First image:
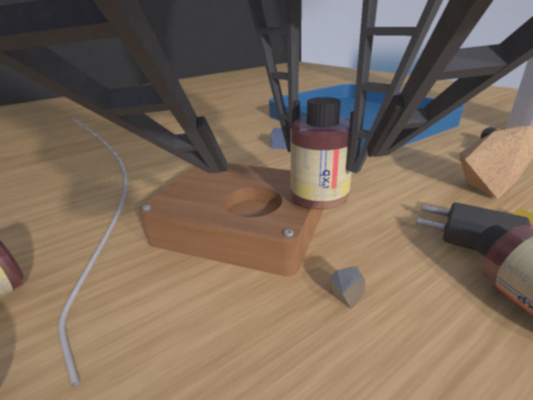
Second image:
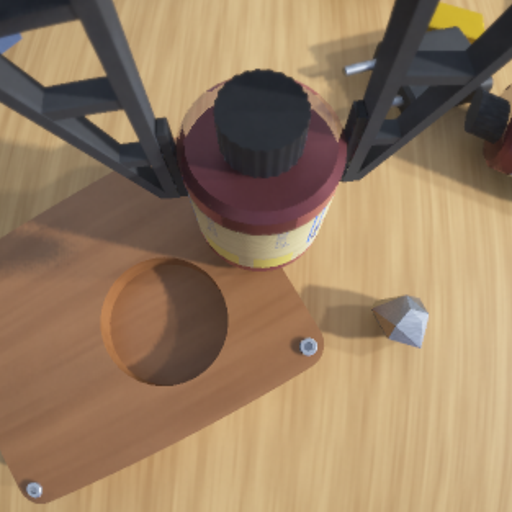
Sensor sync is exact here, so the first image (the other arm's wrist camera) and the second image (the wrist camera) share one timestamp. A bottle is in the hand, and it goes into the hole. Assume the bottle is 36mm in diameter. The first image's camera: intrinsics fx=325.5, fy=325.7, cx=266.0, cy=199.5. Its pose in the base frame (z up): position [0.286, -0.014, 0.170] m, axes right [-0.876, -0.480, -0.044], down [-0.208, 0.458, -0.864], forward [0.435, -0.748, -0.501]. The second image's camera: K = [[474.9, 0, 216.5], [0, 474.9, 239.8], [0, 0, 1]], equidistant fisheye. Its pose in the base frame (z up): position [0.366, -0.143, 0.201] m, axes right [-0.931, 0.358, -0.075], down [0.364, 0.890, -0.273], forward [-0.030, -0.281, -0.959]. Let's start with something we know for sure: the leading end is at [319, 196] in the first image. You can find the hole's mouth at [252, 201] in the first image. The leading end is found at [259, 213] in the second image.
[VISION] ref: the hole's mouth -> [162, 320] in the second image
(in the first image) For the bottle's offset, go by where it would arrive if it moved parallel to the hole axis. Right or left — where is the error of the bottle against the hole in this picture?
Right
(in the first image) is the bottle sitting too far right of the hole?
yes
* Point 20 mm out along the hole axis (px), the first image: [250, 172]
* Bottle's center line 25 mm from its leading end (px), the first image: [321, 159]
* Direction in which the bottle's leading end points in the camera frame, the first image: [0.04, 0.86, 0.50]
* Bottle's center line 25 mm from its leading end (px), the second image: [260, 180]
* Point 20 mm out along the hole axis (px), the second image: [147, 312]
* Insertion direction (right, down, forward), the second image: [0.08, 0.27, 0.96]
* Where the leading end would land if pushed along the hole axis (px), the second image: [259, 216]
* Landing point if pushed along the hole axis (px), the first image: [319, 199]
